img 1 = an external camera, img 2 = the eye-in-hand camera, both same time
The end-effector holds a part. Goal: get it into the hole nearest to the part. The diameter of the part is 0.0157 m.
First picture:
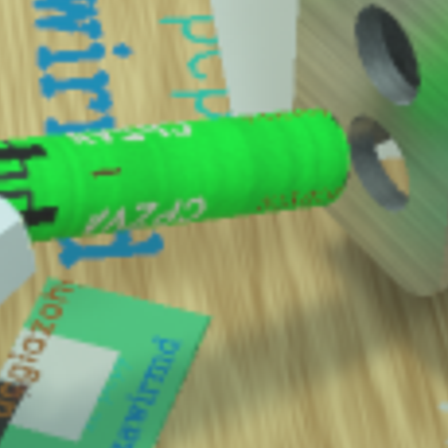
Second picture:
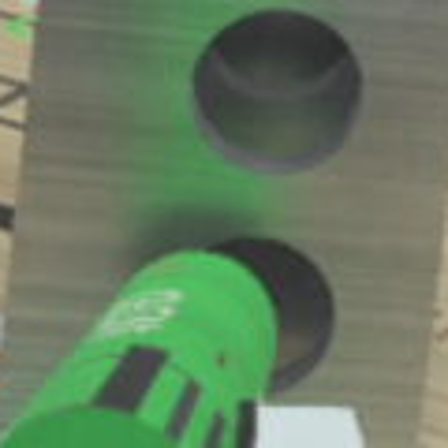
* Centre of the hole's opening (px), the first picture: [378, 163]
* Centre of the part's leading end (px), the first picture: [318, 156]
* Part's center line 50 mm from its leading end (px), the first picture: [52, 187]
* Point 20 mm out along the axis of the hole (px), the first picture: [275, 210]
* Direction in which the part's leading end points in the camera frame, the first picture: [0.85, -0.10, 0.52]
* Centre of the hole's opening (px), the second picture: [249, 318]
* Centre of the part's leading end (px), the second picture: [191, 339]
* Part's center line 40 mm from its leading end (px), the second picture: [147, 425]
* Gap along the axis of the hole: 8 mm
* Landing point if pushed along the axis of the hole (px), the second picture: [197, 300]
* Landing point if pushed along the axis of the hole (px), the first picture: [359, 138]
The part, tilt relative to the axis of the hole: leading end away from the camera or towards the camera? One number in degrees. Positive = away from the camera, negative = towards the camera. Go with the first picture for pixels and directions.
11.9
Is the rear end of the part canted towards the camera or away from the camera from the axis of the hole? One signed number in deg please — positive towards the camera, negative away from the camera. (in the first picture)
11.9
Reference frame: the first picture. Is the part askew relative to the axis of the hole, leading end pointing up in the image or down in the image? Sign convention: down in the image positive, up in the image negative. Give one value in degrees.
14.1
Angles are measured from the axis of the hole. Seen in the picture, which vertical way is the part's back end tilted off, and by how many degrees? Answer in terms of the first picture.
Up, 14.1°
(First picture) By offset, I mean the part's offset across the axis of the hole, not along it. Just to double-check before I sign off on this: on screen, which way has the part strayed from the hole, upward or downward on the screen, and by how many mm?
Upward, 5 mm
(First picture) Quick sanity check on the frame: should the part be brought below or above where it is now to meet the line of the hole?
Below
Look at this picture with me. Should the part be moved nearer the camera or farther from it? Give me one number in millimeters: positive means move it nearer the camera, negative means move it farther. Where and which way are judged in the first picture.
+2 mm
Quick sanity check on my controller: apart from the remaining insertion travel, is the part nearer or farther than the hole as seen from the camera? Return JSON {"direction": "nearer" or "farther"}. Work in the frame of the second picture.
{"direction": "nearer"}
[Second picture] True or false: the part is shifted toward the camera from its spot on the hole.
True
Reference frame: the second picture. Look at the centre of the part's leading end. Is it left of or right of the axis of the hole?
Left
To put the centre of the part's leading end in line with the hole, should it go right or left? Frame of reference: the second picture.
Right
